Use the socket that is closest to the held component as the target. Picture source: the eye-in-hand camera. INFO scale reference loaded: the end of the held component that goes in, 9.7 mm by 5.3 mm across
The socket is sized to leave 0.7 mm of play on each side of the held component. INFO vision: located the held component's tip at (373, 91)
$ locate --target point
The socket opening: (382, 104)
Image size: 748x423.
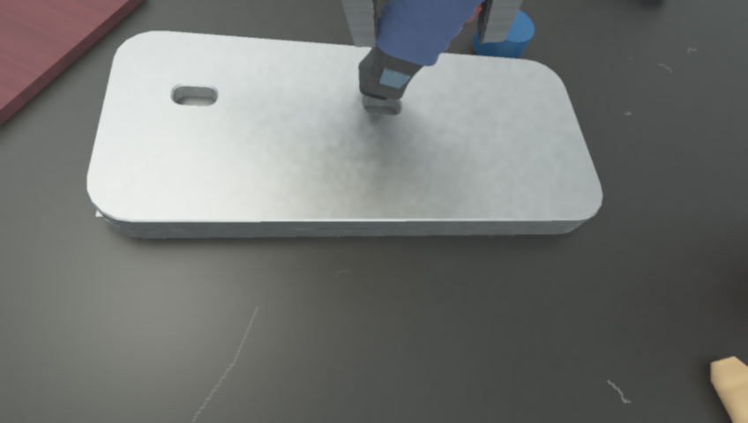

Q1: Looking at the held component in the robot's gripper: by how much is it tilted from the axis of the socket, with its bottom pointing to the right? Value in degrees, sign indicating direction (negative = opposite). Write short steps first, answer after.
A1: Bottom at (373, 91)
30 mm back along its center line: (425, 13)
If it were straight, that would be at (397, 3)
The difference has a component of 30.2 px to the right
At about 4.25 px/mm, that's 30.2 / 4.25 = 7.1 mm
Its upper end leans asin(7.1 / 30) = 14° that way, so its bottom points to the left
Answer: -14
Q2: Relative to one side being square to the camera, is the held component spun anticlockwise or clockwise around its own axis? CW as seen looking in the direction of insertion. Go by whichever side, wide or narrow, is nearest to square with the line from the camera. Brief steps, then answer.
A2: Across its bottom, its midline runs from (359, 87) to (387, 94)
Square to the camera, that would run from (360, 81) to (386, 100)
So it's rolled about 28° anticlockwise
Answer: anticlockwise
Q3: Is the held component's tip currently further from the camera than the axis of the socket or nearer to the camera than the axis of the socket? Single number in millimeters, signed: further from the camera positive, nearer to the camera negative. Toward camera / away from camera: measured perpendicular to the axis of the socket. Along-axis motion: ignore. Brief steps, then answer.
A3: Bottom at (373, 91), socket at (382, 104)
Gap along the axis ≈ 1.3 mm
Pushed straight in, it lands at (372, 94)
Its miss has a component of 7.1 px further from the camera
Scale that way ≈ 2.57 px/mm
Offset = 7.1 / 2.57 = 2.8 mm
Answer: 2.8
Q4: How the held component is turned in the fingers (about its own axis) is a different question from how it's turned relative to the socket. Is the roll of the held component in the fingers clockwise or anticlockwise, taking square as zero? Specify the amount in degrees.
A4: anticlockwise, 3°
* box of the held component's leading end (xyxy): [359, 82, 387, 100]
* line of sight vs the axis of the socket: 42°
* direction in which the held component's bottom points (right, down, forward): [-0.41, 0.39, 0.82]
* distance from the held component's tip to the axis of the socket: 4.5 mm
